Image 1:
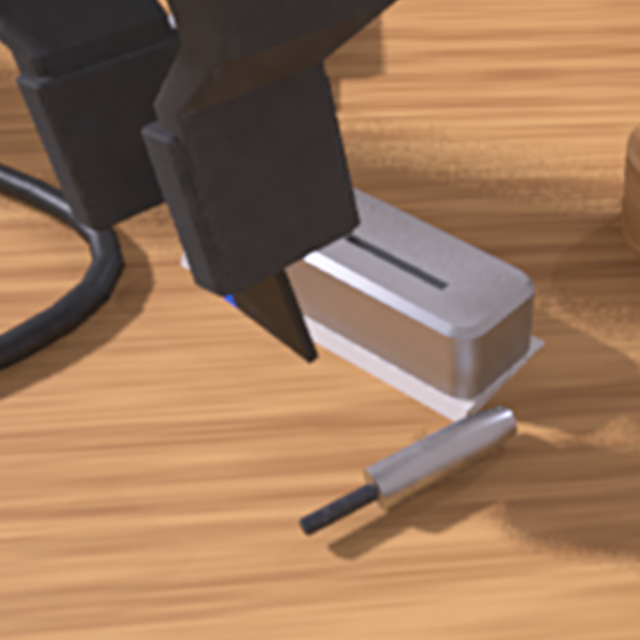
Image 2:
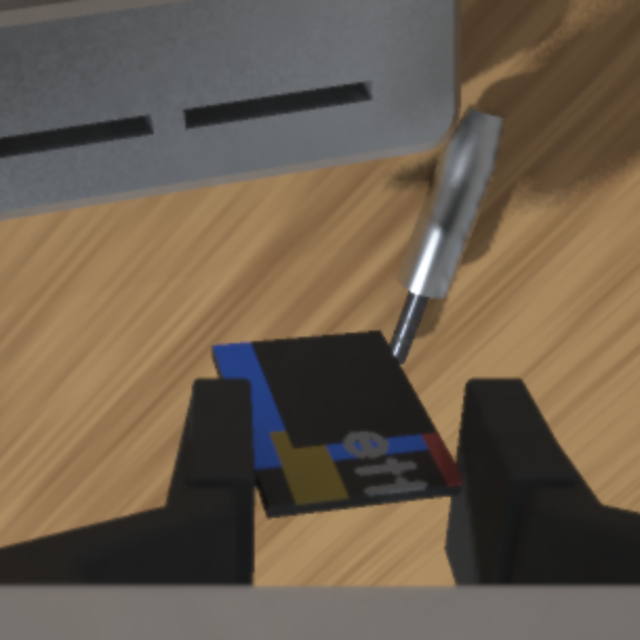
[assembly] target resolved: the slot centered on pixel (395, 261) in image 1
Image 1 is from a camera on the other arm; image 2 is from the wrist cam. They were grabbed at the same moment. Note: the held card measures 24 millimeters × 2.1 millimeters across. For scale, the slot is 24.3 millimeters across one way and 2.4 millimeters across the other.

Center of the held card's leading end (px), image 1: (268,325)
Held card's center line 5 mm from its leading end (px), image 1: (259,306)
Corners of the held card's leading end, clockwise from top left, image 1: (218,295), (227,288), (320,357), (310,365)
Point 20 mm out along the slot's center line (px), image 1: (391,168)
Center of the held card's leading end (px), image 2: (296,342)
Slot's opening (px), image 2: (279,104)
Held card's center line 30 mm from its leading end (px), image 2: (363,489)
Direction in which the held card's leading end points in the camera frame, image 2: [-0.21, -0.65, 0.73]
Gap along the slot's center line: 3 mm
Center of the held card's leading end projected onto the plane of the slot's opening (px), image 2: (290,333)
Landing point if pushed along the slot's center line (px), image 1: (270,341)
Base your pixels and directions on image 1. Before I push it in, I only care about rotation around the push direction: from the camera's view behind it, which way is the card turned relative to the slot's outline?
Clockwise
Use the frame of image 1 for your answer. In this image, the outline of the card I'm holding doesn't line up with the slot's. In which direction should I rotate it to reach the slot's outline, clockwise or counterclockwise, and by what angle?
Counterclockwise, 6°.
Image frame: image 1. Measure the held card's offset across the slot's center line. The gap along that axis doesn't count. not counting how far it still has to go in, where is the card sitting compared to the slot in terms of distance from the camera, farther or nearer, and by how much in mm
nearer, 21 mm
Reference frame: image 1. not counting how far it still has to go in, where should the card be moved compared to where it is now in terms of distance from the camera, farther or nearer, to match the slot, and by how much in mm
farther, 21 mm
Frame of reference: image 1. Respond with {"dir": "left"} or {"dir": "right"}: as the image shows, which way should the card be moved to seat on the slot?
{"dir": "right"}
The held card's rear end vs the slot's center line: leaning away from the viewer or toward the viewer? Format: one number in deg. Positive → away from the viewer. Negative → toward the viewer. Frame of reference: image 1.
-9
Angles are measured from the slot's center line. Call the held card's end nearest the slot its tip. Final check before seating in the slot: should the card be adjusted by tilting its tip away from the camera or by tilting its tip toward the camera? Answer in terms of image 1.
It should be adjusted by tilting its tip 9° toward the camera.
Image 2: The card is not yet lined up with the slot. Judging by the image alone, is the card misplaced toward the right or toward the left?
Toward the right
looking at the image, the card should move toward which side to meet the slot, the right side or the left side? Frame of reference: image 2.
the left side
